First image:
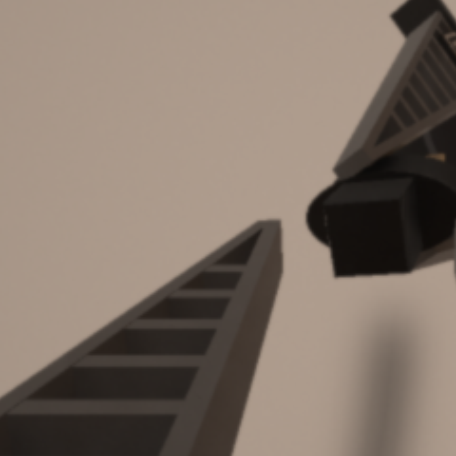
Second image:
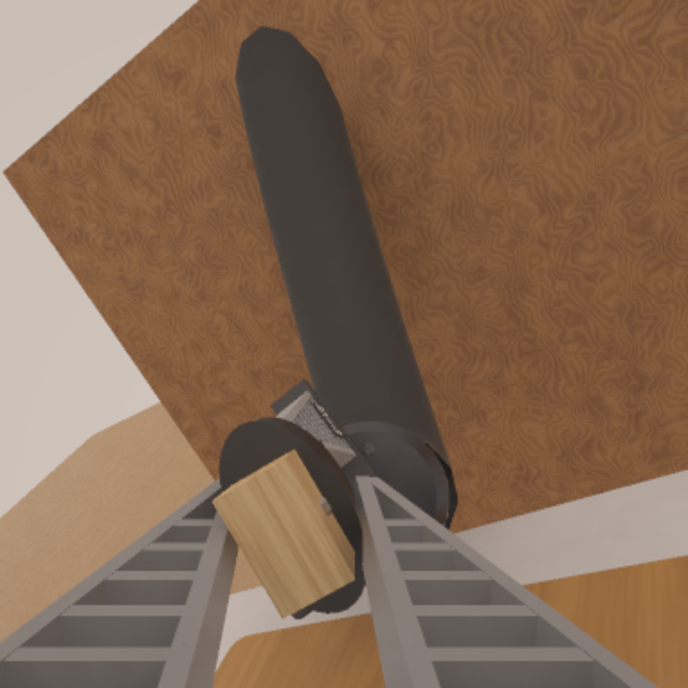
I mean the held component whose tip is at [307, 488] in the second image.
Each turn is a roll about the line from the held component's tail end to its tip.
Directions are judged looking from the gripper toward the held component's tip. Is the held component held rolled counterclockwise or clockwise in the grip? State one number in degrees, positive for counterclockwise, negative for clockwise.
+30
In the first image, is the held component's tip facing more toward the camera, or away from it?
toward
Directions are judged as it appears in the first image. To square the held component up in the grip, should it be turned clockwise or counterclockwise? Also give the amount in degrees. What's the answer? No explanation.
counterclockwise, 30°
